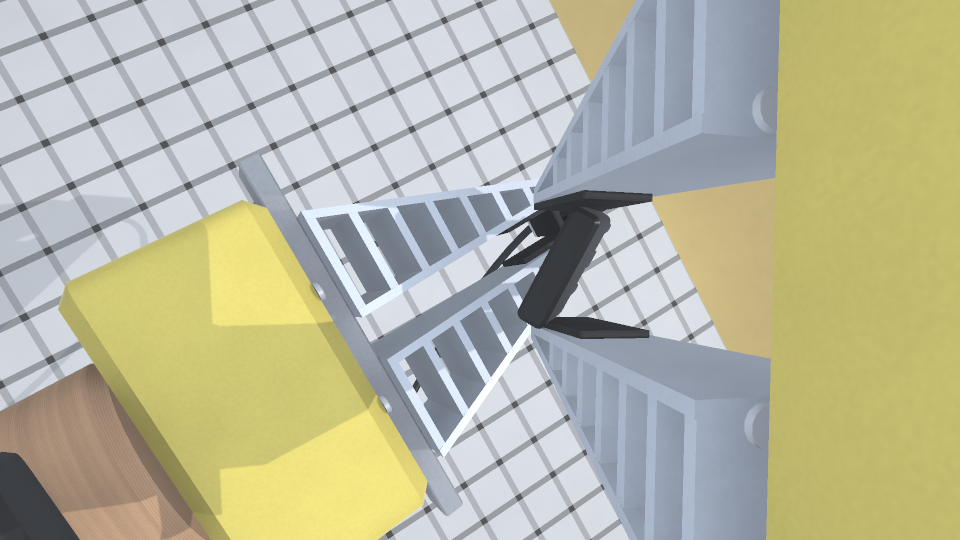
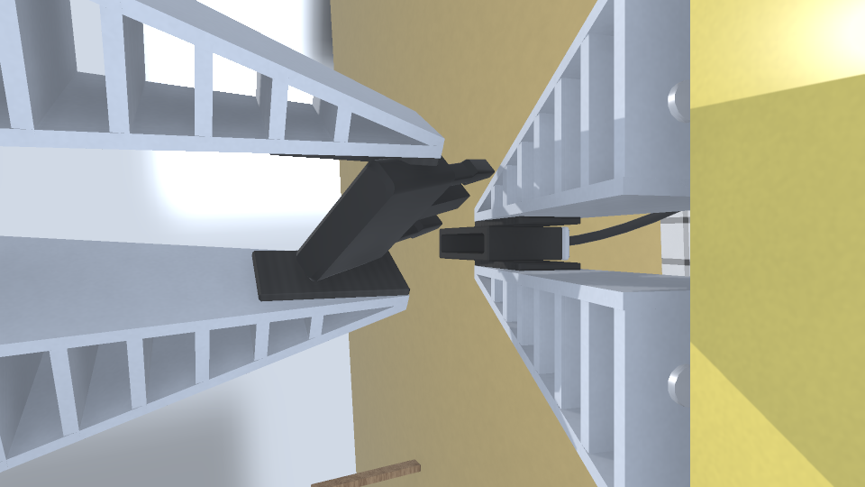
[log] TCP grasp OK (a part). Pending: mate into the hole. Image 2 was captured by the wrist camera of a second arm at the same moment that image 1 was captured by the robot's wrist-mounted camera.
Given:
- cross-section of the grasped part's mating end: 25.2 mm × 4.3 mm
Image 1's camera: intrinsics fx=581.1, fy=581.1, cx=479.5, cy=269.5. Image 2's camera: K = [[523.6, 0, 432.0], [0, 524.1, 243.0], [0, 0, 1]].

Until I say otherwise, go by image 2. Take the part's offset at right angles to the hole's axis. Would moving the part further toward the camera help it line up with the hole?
No

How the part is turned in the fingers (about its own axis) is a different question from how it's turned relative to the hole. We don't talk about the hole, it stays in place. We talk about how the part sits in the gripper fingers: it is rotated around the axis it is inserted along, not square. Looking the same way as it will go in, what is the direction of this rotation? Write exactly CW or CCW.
CW

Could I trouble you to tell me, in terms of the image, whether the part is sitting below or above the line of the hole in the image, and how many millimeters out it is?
Above, 12.6 mm

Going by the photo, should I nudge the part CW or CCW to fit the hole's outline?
Nudge it 33° CW.

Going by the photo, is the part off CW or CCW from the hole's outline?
It's off 33° CCW.

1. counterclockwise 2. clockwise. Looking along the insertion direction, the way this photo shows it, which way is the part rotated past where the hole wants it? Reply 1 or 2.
1

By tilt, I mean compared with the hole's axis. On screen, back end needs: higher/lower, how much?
Higher, 10°

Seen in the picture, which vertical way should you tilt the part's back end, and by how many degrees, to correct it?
Up, 10°

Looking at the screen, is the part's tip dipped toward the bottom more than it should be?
No

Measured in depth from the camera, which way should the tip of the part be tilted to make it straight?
Toward the camera

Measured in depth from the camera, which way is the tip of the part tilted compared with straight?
Away from the camera
